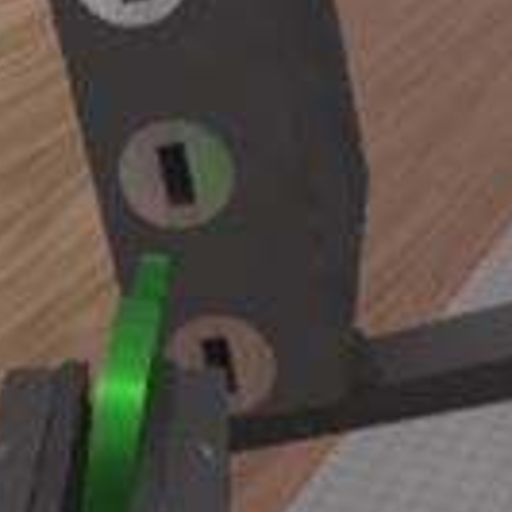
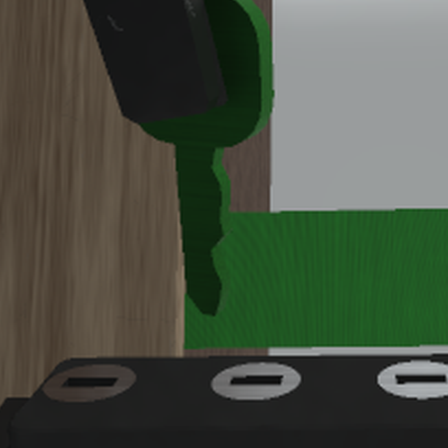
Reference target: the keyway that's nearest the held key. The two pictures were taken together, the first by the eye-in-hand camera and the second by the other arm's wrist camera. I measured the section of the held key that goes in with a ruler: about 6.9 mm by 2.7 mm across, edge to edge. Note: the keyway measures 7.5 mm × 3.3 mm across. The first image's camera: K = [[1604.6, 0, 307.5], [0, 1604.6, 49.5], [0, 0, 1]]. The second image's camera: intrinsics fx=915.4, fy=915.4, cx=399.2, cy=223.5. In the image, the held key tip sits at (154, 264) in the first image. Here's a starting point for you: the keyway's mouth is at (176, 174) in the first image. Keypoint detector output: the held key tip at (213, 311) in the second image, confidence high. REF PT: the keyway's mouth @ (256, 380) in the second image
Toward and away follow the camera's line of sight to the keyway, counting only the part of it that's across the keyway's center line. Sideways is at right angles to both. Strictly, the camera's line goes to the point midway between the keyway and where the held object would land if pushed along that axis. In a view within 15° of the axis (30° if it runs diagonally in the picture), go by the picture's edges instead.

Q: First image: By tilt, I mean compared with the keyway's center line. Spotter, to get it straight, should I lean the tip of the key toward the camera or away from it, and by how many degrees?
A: Toward the camera, 3°
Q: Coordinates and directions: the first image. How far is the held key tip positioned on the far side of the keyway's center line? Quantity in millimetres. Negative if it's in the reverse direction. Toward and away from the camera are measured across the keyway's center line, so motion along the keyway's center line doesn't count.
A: 6.4
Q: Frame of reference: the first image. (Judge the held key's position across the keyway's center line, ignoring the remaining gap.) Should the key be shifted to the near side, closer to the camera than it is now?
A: Yes
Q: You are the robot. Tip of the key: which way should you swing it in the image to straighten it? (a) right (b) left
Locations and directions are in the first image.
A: a
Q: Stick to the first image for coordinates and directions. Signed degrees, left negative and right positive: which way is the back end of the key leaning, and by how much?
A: +4°
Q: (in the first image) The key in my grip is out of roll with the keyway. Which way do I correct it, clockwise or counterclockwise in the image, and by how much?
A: Counterclockwise, by 19°.
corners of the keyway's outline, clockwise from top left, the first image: (155, 146), (183, 141), (197, 203), (169, 207)
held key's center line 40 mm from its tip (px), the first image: (114, 459)
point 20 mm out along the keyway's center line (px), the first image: (146, 248)
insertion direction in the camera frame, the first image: [0.07, -0.29, 0.95]
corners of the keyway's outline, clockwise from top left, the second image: (232, 376), (283, 376), (280, 385), (228, 385)
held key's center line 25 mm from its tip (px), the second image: (201, 145)
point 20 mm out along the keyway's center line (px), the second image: (250, 250)
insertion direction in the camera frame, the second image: [0.00, 0.97, 0.26]
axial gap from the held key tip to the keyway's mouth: 10.1 mm
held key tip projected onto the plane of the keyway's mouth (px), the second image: (216, 375)
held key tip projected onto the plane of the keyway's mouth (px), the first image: (169, 227)
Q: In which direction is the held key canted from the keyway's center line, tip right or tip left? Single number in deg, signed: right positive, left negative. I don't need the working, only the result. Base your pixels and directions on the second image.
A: 1
